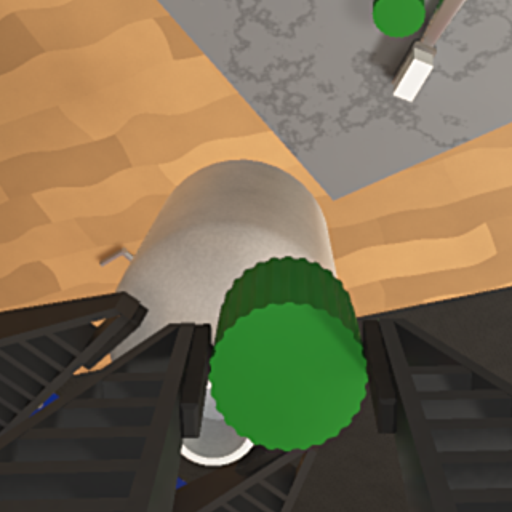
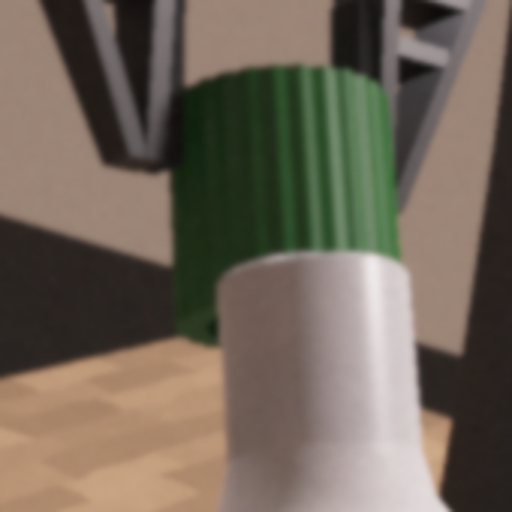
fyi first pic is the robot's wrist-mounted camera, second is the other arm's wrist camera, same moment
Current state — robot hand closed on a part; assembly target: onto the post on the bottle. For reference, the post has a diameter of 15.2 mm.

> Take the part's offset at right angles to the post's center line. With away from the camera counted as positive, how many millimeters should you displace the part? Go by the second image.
-22.2 mm
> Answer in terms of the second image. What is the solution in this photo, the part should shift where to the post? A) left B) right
B
